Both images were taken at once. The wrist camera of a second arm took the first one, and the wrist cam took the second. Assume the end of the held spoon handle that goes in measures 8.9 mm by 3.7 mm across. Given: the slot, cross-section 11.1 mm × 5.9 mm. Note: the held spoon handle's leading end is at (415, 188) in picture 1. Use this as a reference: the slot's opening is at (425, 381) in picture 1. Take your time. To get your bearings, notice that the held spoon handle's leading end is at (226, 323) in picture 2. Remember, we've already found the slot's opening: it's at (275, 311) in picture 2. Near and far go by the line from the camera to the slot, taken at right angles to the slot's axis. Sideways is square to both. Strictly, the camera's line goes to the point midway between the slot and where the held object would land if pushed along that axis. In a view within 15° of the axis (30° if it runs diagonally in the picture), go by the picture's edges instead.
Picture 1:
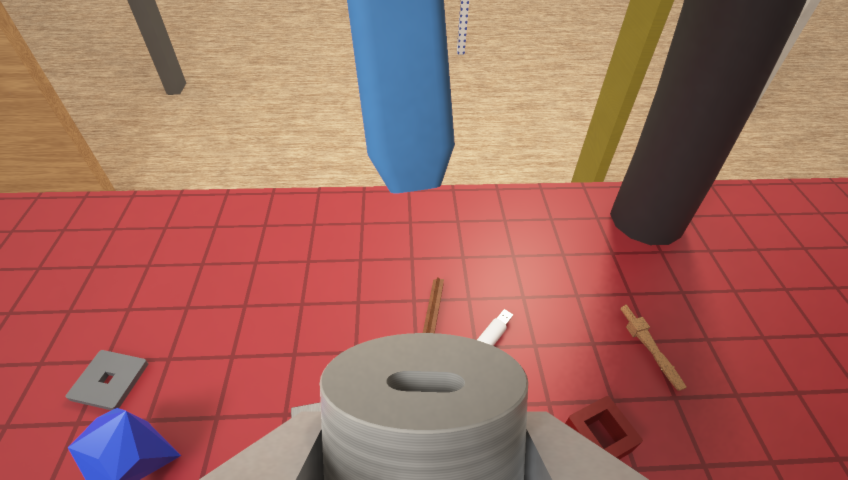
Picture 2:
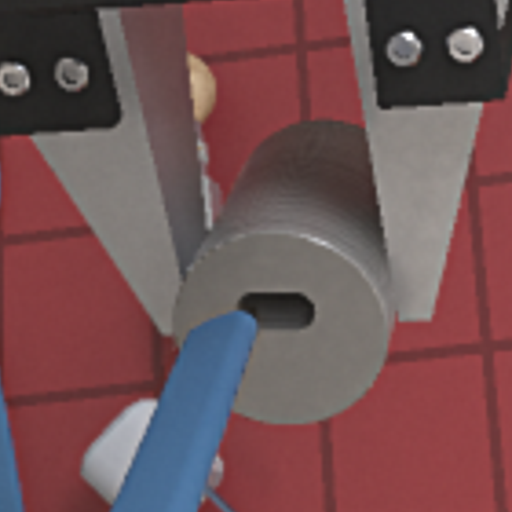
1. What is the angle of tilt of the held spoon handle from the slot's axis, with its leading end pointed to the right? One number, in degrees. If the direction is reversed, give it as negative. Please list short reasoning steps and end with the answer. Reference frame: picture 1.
Leading end at (415, 188)
10 mm back along its center line: (405, 86)
If it were straight, that would be at (415, 86)
The difference has a component of 10.1 px to the left
At about 10.28 px/mm, that's 10.1 / 10.28 = 1.0 mm
Its tail end leans asin(1.0 / 10) = 6° that way, so its leading end points to the right
=> 6
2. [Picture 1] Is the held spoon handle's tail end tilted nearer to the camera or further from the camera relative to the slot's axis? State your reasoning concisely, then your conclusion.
If it were straight, the held spoon handle would be seen about 85° from end-on
It's seen about 78° from end-on
Its tail end leans 85 - 78 = 7° nearer to the camera, so its leading end points further from the camera
=> nearer
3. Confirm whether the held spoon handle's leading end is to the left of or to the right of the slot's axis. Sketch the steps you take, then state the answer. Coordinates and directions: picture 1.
Leading end at (415, 188), slot at (425, 381)
Gap along the axis ≈ 28.0 mm
Pushed straight in, it lands at (416, 435)
Its miss has a component of 9.3 px to the left
Scale that way ≈ 7.86 px/mm
Offset = 9.3 / 7.86 = 1.2 mm
=> left
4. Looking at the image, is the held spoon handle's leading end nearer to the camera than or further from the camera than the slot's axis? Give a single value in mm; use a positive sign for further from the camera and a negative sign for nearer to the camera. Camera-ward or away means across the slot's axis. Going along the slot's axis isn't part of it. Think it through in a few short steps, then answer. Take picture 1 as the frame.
Picture 1: leading end at (415, 188), slot at (425, 381)
Picture 2: leading end at (226, 323), slot at (275, 311)
Let g be the gap along the axis, d the offset away from picture 1's camera, and s the offset to the right in picture 1
s ≈ -1.2 mm
In picture 1 it looks 18.9 mm out along the axis: 0.89 g + 0.46 d = 18.9
In picture 2 it looks 3.5 mm out along the axis: 0.49 g + 0.77 d + 0.41 s = 3.5
Solving: g = 27.7 mm, d = -12.4 mm
=> -12.4
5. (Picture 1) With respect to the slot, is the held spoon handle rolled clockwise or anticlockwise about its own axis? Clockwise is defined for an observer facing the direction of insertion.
anticlockwise
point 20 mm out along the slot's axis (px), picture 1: (425, 241)
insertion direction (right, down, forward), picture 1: [0.00, 0.98, 0.19]
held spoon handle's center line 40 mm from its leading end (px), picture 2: (172, 461)
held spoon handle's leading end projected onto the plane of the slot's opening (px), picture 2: (270, 226)
